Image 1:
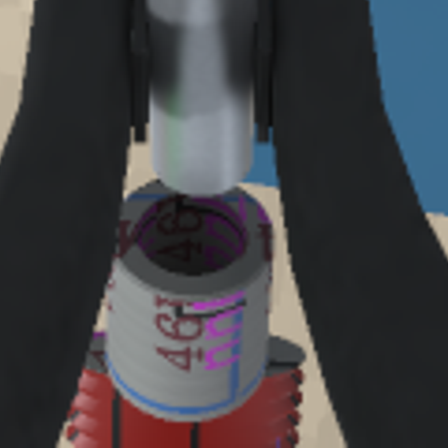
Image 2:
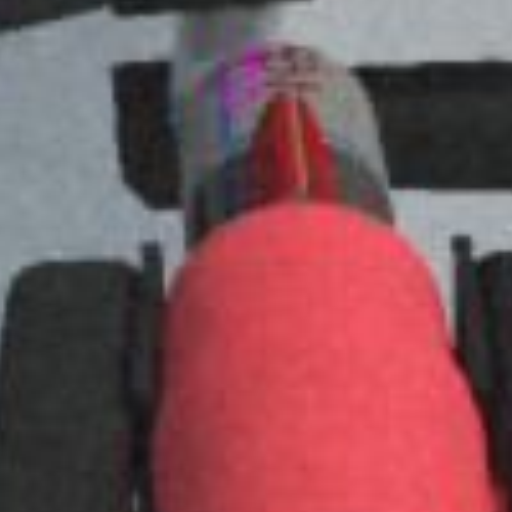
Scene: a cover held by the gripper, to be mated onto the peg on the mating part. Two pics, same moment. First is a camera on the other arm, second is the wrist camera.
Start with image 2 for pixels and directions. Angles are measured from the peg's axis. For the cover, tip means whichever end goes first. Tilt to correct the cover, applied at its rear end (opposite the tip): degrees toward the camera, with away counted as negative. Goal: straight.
-2°

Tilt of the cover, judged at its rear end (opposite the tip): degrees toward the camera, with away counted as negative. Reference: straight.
2°

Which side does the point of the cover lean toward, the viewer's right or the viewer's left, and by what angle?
The viewer's left, 3°

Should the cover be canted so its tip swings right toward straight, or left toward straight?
Right

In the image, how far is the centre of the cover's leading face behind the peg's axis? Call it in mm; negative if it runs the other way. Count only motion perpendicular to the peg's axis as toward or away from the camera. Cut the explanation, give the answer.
-0.9

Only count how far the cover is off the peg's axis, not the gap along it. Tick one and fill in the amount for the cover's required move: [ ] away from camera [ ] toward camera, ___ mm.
Away from camera, 0.9 mm
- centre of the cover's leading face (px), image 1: [191, 232]
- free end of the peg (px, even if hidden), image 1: [201, 172]
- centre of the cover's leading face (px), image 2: [276, 131]
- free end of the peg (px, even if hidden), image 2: [226, 121]
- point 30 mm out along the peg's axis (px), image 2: [219, 397]
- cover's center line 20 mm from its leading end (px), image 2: [297, 296]
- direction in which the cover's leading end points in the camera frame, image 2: [-0.04, -0.31, 0.95]
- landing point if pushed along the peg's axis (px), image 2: [276, 109]
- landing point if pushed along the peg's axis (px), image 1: [191, 207]

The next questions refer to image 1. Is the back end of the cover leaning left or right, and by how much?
Left, 2°
